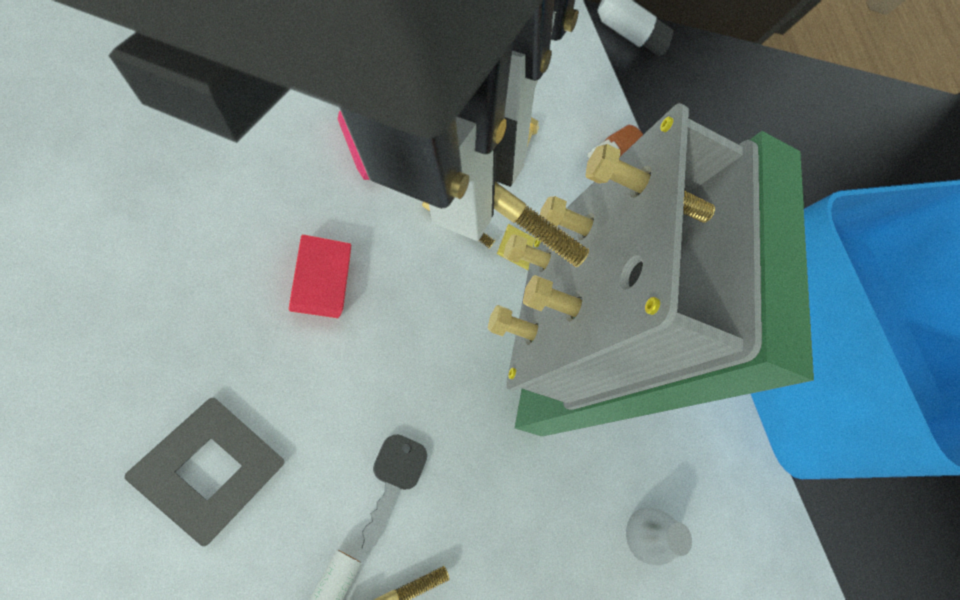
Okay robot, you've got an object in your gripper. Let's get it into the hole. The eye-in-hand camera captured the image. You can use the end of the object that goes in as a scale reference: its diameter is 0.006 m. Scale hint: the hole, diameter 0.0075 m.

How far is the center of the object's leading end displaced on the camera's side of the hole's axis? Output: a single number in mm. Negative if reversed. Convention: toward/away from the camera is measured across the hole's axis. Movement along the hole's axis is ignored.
-3.7
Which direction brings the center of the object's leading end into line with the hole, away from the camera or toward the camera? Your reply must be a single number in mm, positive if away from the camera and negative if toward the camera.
-3.7
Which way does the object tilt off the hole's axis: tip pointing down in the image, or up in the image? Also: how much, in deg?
down, 12.8°
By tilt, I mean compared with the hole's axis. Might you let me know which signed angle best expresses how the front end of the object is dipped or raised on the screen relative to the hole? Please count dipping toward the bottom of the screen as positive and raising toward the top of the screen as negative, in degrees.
+12.8°
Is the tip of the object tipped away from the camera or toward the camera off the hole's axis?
toward
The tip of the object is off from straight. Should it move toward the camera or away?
away
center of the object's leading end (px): (582, 258)
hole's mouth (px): (631, 272)
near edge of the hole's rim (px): (637, 275)
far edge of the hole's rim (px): (624, 269)
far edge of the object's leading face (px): (579, 257)
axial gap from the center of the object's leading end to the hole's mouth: 12.3 mm
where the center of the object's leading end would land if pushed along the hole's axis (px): (622, 274)
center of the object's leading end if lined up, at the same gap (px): (590, 255)
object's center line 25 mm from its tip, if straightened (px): (495, 222)
